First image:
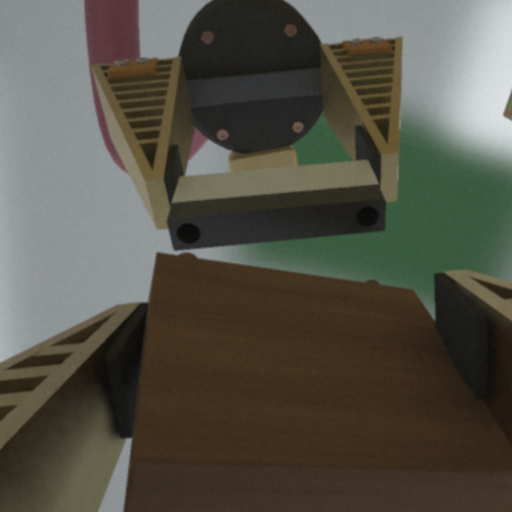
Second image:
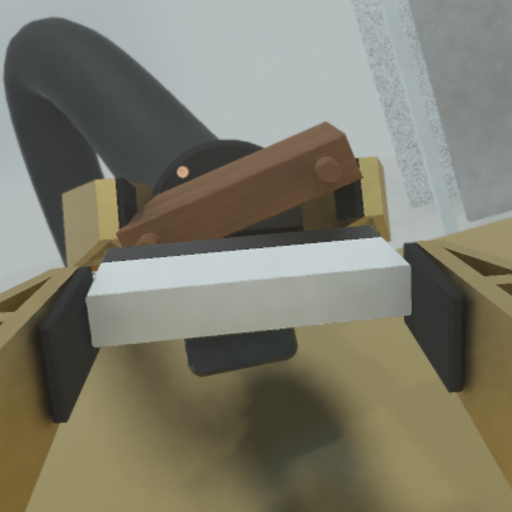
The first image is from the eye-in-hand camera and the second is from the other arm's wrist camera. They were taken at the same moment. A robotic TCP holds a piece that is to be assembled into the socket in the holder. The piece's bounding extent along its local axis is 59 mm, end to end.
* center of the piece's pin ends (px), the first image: [283, 275]
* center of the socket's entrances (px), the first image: [278, 225]
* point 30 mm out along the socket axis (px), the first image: [283, 301]
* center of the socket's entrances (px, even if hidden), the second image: [242, 258]
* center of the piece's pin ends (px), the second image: [235, 212]
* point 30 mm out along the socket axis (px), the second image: [233, 219]
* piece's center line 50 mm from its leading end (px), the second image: [245, 178]
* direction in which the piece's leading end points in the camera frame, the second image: [-0.03, 0.19, -0.98]
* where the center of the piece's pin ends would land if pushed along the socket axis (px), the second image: [239, 228]
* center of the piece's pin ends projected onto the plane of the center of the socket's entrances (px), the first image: [281, 246]

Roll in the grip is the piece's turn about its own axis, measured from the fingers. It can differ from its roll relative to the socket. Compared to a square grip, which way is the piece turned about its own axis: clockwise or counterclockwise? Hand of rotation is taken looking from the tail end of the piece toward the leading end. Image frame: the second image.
clockwise

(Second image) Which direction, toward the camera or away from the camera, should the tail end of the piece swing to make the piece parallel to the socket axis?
toward

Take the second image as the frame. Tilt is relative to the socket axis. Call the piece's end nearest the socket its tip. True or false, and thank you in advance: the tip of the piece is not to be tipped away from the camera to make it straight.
False

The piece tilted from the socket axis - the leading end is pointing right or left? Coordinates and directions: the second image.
left

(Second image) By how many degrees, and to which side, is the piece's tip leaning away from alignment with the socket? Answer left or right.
6 degrees, left

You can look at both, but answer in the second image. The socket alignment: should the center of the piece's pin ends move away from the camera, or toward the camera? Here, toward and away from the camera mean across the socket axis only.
away

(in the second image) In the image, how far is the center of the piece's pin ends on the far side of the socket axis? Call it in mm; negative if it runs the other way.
-6.1

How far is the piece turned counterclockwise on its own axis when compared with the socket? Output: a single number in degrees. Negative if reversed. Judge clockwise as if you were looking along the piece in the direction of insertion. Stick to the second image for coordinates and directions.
-20
